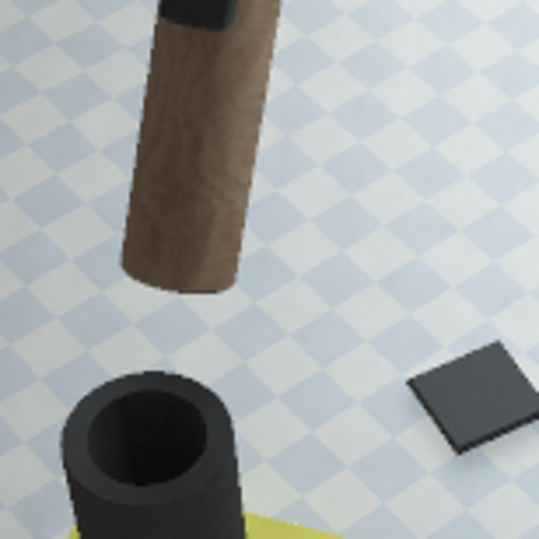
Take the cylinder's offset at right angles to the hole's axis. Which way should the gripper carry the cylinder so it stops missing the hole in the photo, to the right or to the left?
It should carry it to the left.
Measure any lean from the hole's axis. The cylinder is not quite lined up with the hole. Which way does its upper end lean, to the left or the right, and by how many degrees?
To the right, 16°
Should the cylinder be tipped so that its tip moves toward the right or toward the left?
Its tip should move toward the right.
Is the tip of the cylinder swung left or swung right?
It's swung left.
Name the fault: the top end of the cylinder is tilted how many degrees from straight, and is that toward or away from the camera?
31 degrees away from the camera
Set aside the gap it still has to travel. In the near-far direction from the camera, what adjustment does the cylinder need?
Move it nearer the camera.
